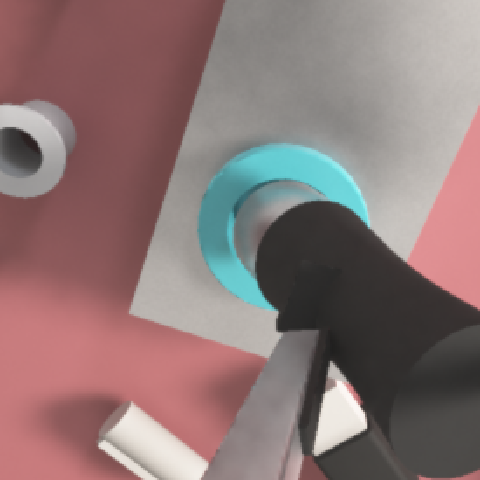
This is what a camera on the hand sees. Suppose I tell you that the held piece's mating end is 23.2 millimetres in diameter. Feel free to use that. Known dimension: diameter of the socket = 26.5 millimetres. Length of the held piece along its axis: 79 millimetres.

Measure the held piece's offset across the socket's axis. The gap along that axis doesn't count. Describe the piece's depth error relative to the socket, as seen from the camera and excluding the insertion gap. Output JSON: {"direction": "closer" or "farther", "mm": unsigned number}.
{"direction": "closer", "mm": 3.9}

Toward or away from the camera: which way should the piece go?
Away from the camera

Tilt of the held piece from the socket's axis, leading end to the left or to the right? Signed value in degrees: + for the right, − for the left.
-20

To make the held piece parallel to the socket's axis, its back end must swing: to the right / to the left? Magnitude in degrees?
20 degrees left

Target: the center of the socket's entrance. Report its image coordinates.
[285, 235]

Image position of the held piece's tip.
[283, 231]

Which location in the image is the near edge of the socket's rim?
[286, 178]

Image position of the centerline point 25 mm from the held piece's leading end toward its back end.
[326, 271]

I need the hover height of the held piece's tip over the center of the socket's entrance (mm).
9.2

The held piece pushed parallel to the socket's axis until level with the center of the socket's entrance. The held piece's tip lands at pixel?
[283, 218]

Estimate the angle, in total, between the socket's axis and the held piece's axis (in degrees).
20

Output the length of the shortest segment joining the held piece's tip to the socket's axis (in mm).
4.0
